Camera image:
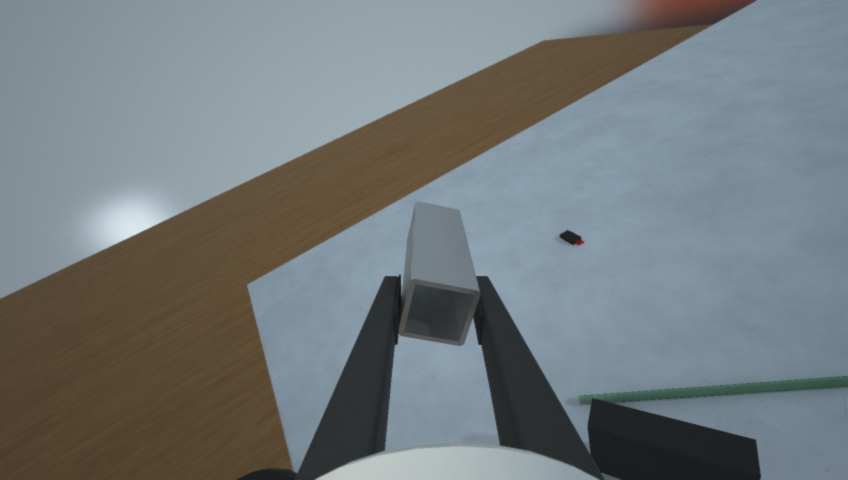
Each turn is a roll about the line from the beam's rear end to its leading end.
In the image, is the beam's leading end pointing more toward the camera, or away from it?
away

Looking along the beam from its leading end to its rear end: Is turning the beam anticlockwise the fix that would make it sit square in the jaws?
no

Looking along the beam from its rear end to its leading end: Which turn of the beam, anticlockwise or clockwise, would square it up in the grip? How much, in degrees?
anticlockwise, 12 degrees
